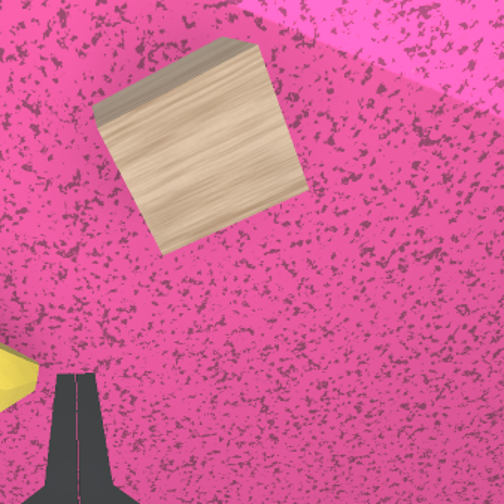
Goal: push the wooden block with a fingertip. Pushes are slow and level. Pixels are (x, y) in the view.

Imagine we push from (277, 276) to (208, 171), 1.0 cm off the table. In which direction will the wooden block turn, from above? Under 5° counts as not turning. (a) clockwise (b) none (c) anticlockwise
b
